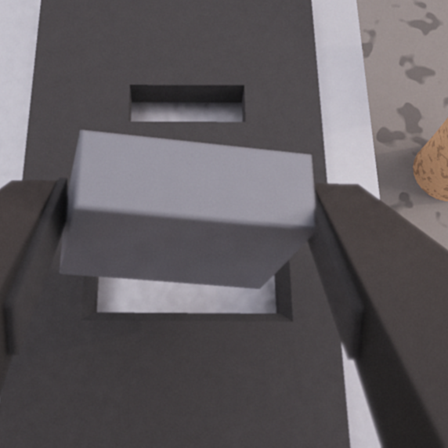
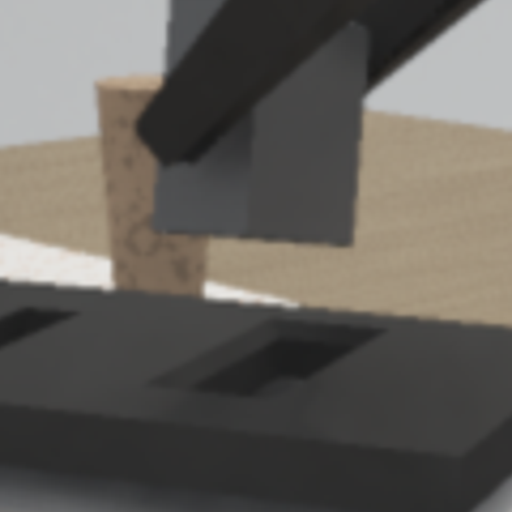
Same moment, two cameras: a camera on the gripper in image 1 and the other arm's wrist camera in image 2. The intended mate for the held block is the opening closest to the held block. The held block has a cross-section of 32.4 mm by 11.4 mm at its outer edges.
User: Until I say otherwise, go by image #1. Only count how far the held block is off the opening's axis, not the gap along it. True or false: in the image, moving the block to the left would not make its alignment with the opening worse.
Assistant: False

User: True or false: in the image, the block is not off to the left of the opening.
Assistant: False

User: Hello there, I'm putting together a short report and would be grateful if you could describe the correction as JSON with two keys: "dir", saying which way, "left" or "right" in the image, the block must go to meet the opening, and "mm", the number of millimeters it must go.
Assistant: {"dir": "right", "mm": 4.1}

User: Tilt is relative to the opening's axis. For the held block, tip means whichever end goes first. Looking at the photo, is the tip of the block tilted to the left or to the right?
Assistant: To the left.

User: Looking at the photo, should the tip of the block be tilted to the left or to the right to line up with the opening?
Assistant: To the right.

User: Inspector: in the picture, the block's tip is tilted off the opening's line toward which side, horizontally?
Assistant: Left
